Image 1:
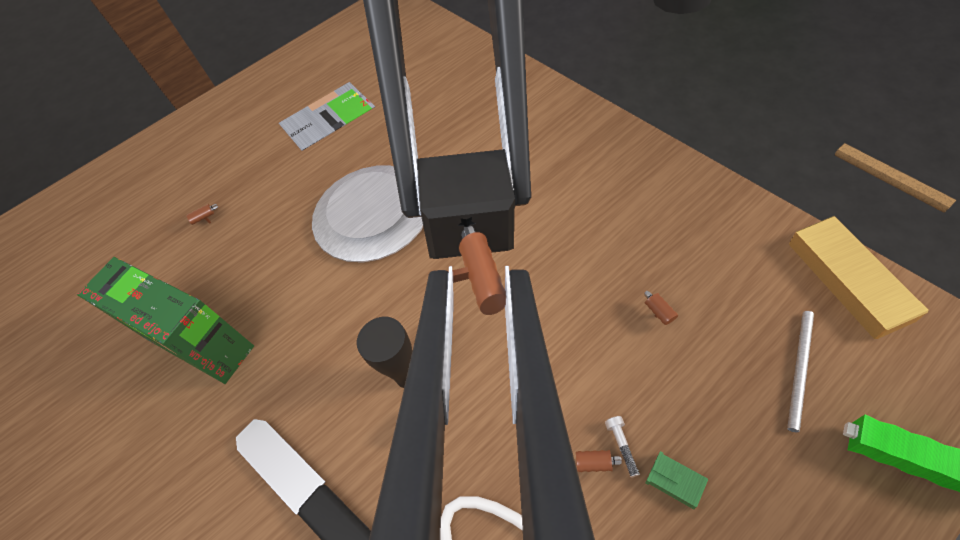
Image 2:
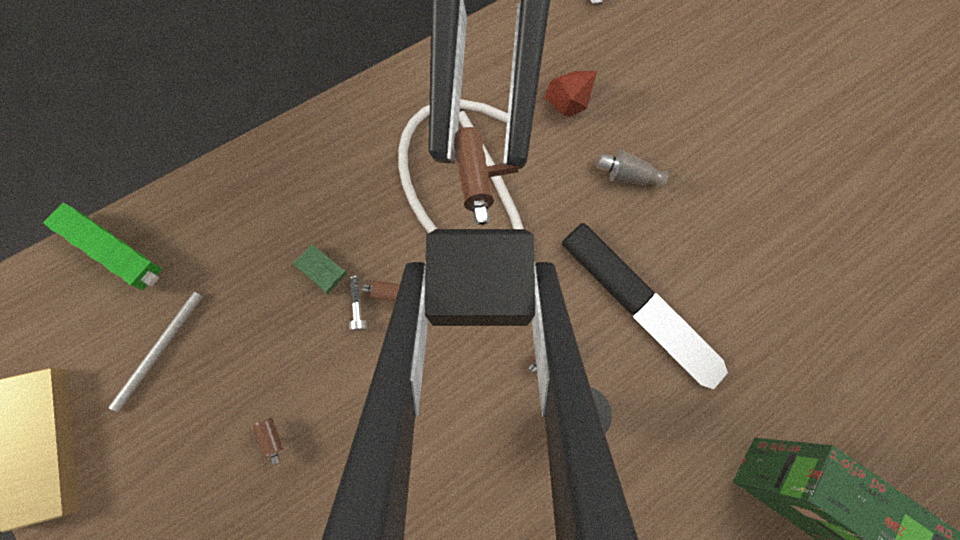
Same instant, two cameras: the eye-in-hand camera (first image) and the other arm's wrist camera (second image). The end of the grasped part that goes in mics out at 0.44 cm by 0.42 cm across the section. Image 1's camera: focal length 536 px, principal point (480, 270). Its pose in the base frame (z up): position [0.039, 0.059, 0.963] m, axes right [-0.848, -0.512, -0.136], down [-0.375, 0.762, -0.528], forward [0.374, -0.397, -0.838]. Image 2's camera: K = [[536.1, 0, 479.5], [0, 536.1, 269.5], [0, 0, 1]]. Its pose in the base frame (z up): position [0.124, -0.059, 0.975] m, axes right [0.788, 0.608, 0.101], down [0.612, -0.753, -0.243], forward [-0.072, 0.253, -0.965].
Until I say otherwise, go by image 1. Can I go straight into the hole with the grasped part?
No. Tilt the grasped part's tail end 10° to the left and 3° toward the viewer, pivoting on its leading end. Roll it 2° anticlockwise, as seen from its tail end. Then slide it straight in.
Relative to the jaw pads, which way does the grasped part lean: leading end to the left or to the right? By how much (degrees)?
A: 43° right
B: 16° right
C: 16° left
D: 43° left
C
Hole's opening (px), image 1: (466, 222)
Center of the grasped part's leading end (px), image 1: (467, 229)
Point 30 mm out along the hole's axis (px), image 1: (477, 308)
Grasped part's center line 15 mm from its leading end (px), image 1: (481, 270)
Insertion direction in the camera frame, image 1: [-0.11, -0.82, 0.57]
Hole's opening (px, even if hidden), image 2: (483, 232)
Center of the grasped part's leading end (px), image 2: (482, 223)
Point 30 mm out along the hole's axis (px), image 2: (482, 131)
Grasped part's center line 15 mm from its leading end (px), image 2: (473, 173)
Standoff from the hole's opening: 3 mm
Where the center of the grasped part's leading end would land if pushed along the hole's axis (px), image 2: (482, 232)
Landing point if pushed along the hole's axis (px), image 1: (466, 222)
